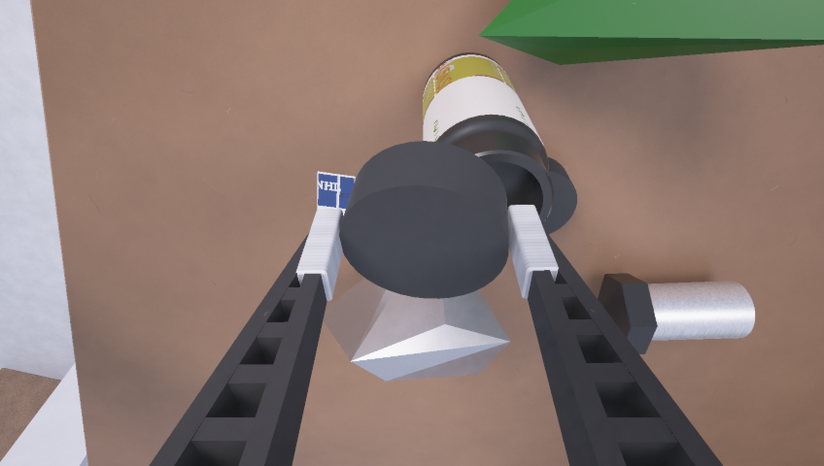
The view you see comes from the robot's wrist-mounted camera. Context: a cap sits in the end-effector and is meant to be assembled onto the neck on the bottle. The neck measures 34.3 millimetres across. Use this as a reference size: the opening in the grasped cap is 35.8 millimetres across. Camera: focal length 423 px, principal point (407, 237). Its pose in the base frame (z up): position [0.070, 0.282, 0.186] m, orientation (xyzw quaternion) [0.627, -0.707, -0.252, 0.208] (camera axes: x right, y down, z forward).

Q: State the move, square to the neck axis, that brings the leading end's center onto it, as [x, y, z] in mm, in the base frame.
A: [-9.3, -17.6, 0.0]
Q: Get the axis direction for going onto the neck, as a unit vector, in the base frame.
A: [0.00, 0.00, -1.00]
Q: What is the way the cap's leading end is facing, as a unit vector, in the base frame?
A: [0.15, -0.13, -0.98]
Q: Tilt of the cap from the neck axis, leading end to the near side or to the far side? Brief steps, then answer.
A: If it were straight, the cap would be seen about 34° from end-on
It's seen about 43° from end-on
Its back end leans 43 - 34 = 9° to the far side, so its leading end points to the near side
=> Near side
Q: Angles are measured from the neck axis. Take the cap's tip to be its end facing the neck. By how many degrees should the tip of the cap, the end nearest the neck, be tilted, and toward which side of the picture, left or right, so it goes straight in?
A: 8° to the left
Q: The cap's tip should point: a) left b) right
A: a
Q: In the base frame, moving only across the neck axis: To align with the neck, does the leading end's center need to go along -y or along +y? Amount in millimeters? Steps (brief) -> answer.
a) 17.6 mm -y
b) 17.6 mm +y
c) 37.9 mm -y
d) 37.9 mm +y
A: Move right ≈ 16.9 mm, along [0.07, -1.00, 0.00]
Move to the far side ≈ 10.5 mm, along [-1.00, -0.07, 0.00]
y: 16.9 × -1.0 + 10.5 × -0.07 = -17.6 mm
=> a
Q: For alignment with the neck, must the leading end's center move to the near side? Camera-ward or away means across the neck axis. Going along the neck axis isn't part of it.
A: No
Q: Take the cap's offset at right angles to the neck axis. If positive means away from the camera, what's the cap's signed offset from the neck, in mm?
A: -10.5 mm
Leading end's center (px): (428, 204)
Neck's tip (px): (492, 205)
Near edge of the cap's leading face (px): (412, 140)
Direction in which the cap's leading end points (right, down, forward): [0.13, -0.73, 0.67]
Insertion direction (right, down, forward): [0.02, -0.62, 0.79]
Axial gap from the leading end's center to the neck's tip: 10.3 mm
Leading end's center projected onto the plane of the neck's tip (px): (427, 184)
